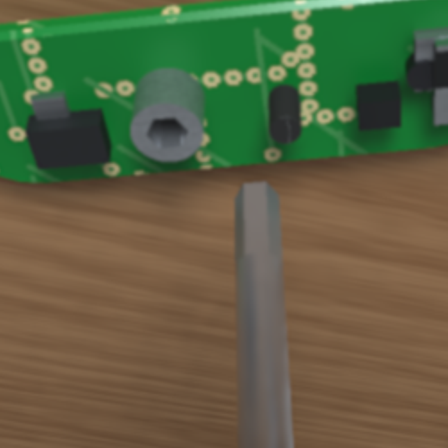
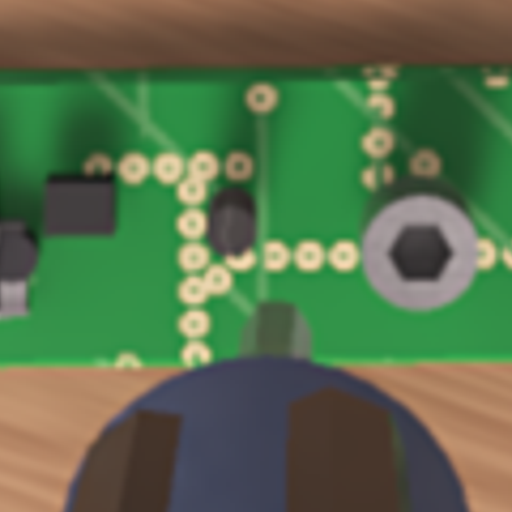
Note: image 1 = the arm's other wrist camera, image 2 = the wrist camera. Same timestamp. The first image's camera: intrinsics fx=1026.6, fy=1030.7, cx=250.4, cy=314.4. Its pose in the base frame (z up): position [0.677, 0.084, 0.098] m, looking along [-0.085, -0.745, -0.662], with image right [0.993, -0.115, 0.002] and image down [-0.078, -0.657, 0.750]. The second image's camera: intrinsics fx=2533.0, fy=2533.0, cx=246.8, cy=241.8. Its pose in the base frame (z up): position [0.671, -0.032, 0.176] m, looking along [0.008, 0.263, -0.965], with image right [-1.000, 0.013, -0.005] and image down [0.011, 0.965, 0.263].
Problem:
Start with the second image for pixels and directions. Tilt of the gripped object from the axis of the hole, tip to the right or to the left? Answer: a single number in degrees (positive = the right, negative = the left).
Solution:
1

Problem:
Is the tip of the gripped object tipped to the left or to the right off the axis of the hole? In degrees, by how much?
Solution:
right, 1°

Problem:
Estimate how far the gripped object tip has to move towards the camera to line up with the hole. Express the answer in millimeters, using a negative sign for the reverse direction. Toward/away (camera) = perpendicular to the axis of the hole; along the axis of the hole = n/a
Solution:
0

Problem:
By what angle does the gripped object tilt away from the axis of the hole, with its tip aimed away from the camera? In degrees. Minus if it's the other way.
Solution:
1

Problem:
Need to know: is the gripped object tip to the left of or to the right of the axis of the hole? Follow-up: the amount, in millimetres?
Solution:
left, 10 mm

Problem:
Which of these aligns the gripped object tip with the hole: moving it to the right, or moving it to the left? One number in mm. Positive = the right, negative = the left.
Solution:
10
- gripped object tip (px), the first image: [256, 195]
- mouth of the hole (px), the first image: [167, 133]
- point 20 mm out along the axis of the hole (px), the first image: [156, 265]
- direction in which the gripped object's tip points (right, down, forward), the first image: [-0.02, -0.75, 0.66]
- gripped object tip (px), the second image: [276, 329]
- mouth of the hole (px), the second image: [420, 253]
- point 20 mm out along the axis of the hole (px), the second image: [440, 341]
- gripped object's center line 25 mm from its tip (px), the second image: [270, 463]
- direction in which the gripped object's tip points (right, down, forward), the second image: [0.02, -0.25, 0.97]
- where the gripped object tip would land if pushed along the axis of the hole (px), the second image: [275, 273]
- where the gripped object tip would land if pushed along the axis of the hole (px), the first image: [255, 114]
